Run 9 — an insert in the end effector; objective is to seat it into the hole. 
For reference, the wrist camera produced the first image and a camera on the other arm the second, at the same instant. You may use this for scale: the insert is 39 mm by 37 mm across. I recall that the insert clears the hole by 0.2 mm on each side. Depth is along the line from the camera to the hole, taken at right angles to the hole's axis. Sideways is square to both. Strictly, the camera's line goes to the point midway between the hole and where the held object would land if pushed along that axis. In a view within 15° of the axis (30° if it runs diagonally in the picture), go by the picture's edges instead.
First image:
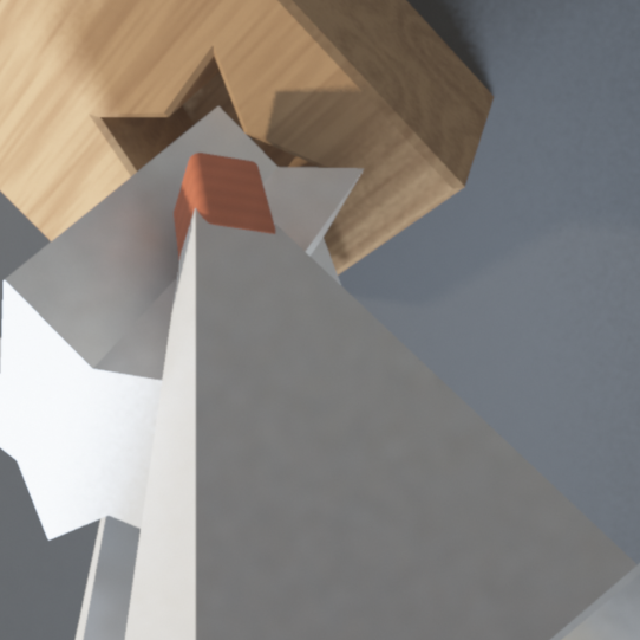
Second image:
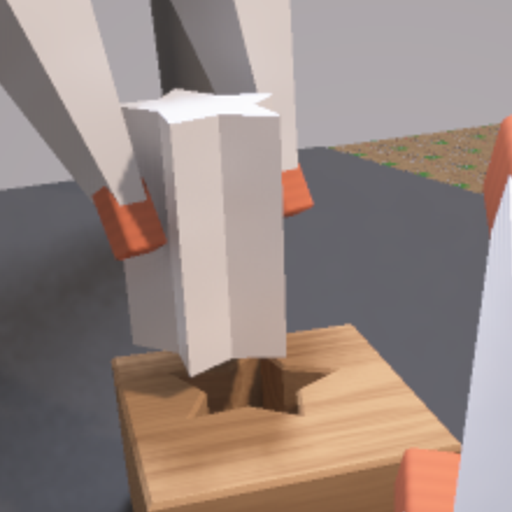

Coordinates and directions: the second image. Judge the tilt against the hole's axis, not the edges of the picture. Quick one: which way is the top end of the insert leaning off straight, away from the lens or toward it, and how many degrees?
Toward the lens, 2.4°

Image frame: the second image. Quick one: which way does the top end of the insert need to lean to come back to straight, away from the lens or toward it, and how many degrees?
Away from the lens, 2.4°

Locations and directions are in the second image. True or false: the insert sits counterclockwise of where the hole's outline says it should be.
True.

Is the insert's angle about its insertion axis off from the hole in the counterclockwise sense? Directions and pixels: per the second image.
Yes.

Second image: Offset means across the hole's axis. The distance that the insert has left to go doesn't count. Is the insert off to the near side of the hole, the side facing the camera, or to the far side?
far

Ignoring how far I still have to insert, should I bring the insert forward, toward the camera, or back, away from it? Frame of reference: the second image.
I should bring it forward.

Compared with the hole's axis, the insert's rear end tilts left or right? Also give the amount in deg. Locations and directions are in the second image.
Right, 1.2°

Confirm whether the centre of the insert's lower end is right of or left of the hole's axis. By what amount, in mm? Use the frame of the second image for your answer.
Left, 8 mm

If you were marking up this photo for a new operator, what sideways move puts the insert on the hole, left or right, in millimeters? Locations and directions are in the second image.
Right, 8 mm
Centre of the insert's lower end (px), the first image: [254, 226]
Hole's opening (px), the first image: [198, 177]
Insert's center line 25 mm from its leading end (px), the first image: [192, 300]
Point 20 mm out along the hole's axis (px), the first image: [152, 228]
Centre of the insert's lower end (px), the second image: [216, 340]
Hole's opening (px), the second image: [252, 382]
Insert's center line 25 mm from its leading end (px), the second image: [210, 245]
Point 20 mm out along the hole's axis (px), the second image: [247, 307]
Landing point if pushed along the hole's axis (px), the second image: [219, 367]
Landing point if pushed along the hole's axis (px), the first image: [269, 207]
